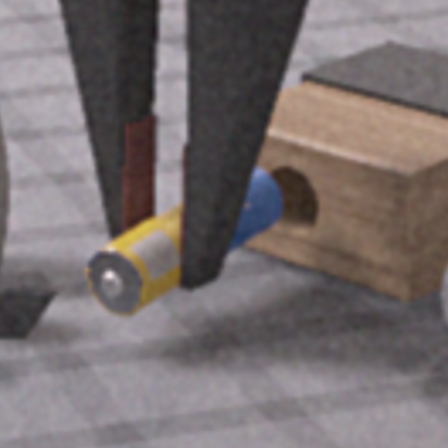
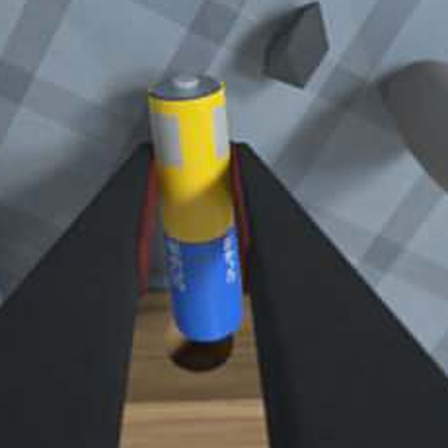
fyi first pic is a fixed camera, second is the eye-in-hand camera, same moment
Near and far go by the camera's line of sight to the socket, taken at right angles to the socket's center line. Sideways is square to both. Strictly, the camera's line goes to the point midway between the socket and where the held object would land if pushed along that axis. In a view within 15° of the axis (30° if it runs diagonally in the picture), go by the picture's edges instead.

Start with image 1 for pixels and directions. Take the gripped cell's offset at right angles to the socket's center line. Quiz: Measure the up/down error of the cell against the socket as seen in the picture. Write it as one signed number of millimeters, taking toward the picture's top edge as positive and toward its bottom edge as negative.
+4 mm

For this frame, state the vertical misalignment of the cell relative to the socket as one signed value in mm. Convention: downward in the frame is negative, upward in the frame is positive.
+4 mm

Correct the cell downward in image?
Yes

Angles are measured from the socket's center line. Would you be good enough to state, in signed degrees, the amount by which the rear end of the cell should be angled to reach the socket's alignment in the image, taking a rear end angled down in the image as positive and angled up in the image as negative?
-6.1°

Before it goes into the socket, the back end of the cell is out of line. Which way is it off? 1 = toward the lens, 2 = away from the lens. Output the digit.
1

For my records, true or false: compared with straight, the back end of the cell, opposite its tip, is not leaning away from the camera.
True

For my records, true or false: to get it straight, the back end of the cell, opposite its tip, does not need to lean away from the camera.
False
